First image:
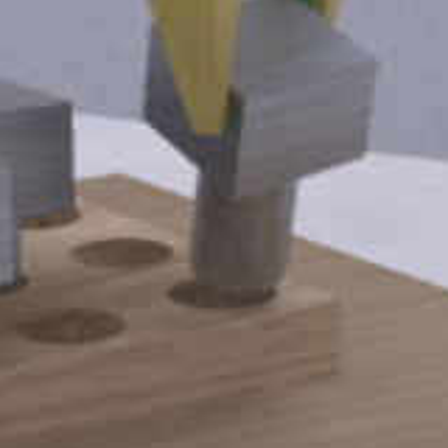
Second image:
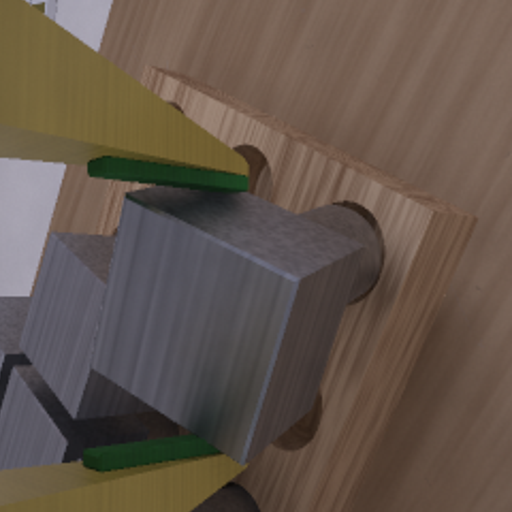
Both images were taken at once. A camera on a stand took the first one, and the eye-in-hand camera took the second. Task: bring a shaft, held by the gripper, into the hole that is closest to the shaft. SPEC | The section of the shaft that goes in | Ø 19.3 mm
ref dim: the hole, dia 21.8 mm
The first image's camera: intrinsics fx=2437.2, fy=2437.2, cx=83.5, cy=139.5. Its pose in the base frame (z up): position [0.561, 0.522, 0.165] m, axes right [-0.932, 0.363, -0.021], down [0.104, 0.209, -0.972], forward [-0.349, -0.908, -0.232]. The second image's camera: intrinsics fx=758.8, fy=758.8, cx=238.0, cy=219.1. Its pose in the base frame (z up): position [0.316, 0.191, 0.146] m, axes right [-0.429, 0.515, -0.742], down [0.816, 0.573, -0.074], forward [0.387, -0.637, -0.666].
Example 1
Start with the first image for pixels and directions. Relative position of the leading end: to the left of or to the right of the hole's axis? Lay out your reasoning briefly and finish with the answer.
Leading end at [236, 270], hole at [222, 293]
Gap along the axis ≈ 4.9 mm
Pushed straight in, it lands at [237, 295]
Its miss has a component of 15.1 px to the right
Scale that way ≈ 5.14 px/mm
Offset = 15.1 / 5.14 = 2.9 mm
Answer: Right
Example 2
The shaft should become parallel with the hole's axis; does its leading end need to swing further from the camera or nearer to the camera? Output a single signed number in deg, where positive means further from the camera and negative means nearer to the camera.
-20
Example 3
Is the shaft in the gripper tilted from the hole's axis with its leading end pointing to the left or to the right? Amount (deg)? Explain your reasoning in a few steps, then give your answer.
Leading end at [236, 270]
50 mm back along its center line: [262, 51]
If it were straight, that would be at [235, 17]
The difference has a component of 26.5 px to the right
At about 5.39 px/mm, that's 26.5 / 5.39 = 4.9 mm
Its rear end leans asin(4.9 / 50) = 6° that way, so its leading end points to the left
Answer: Left, 6 deg
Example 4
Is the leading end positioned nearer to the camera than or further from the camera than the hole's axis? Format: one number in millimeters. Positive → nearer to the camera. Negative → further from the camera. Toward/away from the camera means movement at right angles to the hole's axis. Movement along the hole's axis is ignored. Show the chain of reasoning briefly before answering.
The first image: leading end at [236, 270], hole at [222, 293]
The second image: leading end at [338, 251], hole at [342, 253]
Let g be the gap along the axis, d the offset away from the first image's camera, and s the offset to the right in the first image
s ≈ 2.9 mm
In the first image it looks 4.3 mm out along the axis: 0.96 g + 0.29 d = 4.3
In the second image it looks -0.4 mm across the axis (down is positive): -0.85 d - 0.52 s = -0.4
Solving: g = 4.9 mm, d = -1.3 mm
Answer: 1.3
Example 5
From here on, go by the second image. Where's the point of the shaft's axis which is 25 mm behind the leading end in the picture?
[276, 281]
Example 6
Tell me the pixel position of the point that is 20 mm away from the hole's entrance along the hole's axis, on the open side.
[273, 248]
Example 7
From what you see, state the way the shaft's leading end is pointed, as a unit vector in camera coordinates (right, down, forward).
[0.53, -0.17, 0.83]
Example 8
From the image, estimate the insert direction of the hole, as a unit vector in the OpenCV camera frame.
[0.74, 0.07, 0.67]
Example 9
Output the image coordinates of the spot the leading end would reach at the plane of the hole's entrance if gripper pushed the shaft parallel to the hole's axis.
[354, 252]
